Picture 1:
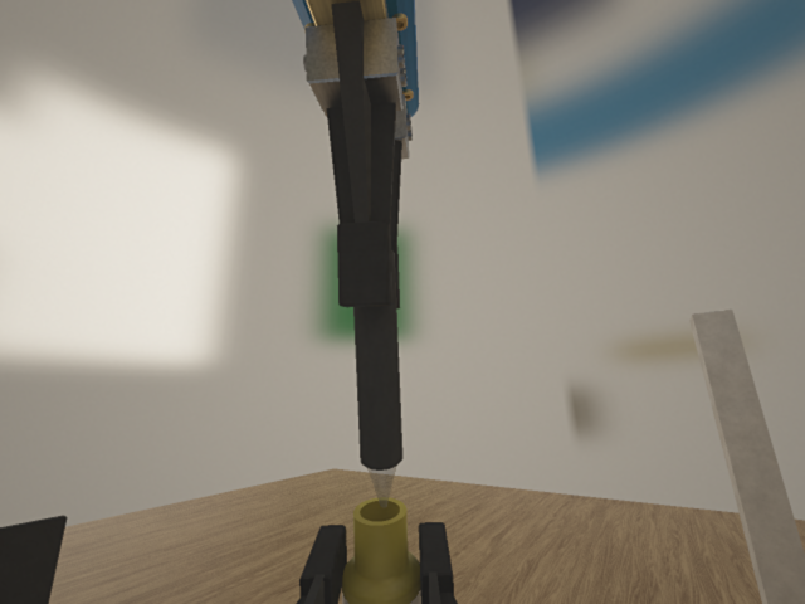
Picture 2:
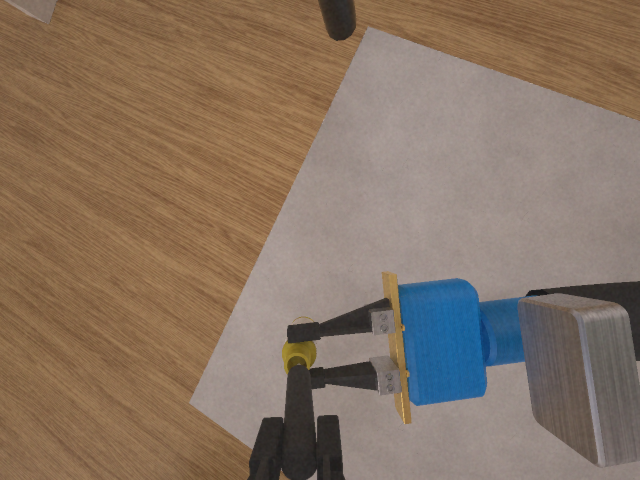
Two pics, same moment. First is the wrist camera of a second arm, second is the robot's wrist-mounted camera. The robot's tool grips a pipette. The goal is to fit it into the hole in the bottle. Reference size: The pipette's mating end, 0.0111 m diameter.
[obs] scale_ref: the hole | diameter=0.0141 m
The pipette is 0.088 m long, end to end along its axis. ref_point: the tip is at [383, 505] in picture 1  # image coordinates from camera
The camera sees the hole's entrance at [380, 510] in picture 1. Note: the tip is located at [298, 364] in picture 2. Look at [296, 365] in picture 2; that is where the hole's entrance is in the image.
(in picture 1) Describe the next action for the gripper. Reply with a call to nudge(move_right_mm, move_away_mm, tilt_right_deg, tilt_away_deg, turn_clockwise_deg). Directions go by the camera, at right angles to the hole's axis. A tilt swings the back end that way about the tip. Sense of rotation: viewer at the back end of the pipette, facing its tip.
nudge(-1.3, 1.8, 1, 5, 0)
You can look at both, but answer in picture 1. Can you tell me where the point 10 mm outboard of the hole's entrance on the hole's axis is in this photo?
[379, 480]
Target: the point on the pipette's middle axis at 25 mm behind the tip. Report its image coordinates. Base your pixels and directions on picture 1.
[380, 433]
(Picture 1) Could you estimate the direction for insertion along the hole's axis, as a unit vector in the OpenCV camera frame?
[0.04, 1.00, -0.06]
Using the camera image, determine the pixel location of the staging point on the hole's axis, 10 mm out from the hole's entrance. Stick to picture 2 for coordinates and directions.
[295, 372]
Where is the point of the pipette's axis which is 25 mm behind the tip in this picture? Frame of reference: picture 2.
[298, 383]
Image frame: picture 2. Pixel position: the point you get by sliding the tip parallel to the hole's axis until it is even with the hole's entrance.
[299, 363]
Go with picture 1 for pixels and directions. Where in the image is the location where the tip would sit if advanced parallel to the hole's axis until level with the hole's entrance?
[384, 512]
